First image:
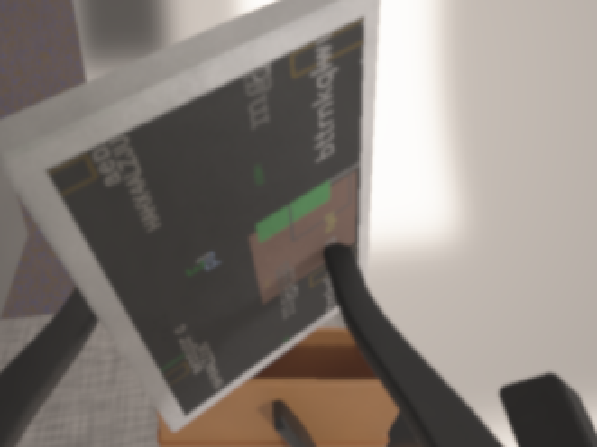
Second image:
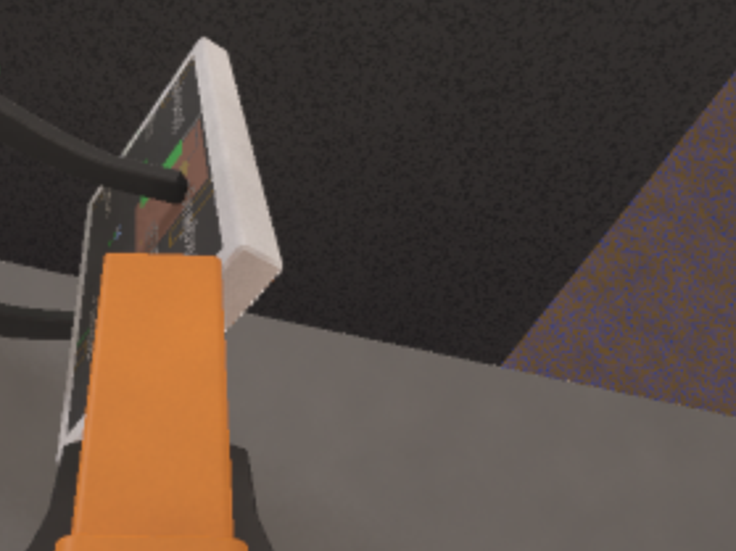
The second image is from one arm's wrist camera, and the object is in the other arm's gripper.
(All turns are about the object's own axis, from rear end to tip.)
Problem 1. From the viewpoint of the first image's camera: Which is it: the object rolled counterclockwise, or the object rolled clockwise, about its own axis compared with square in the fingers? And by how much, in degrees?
31° counterclockwise

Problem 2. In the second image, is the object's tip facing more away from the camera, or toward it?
toward

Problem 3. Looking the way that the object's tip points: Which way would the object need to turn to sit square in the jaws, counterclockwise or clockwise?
clockwise

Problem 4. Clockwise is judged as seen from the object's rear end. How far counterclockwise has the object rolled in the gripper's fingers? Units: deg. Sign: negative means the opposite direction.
31
